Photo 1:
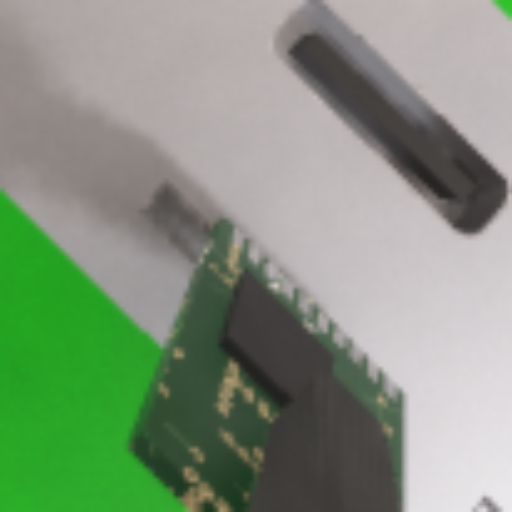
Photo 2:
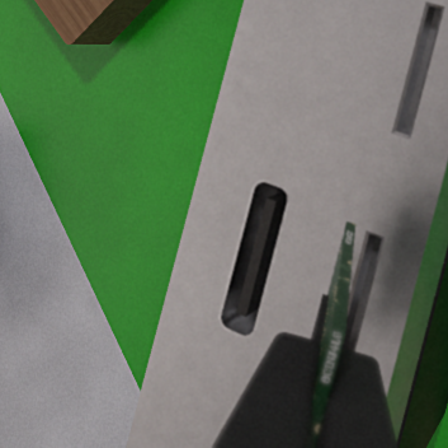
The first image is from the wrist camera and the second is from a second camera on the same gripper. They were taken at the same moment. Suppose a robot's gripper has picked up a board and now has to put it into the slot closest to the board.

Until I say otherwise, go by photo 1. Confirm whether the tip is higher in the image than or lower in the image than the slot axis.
lower
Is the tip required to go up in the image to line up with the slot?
yes
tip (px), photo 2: [334, 287]
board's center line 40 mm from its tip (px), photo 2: [315, 410]
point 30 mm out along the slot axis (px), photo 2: [289, 361]
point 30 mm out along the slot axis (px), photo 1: [289, 322]
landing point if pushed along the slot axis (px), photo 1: [291, 298]
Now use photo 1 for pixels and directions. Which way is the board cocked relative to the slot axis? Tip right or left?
right
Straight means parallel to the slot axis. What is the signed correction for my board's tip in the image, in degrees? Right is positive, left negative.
-11°
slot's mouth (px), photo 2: [358, 300]
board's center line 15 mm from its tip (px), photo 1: [296, 376]
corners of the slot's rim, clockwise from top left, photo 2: [368, 234], [381, 239], [347, 367], [335, 361]
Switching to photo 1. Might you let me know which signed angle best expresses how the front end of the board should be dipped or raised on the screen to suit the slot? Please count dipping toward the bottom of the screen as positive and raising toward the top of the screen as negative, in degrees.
+13°
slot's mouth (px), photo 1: [243, 284]
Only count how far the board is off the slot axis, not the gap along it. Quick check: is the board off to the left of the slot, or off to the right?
It's off to the right.
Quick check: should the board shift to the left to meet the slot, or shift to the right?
It should shift to the left.
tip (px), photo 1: [307, 309]
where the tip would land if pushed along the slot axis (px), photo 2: [352, 272]
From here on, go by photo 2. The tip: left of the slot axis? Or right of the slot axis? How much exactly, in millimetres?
left, 0.9 mm
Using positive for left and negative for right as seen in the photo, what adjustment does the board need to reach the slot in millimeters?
-0.9 mm
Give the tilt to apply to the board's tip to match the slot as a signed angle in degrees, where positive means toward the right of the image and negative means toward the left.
+17°
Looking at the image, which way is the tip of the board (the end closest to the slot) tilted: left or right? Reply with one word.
left
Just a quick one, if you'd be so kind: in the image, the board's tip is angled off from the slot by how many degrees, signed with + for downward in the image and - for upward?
-4°
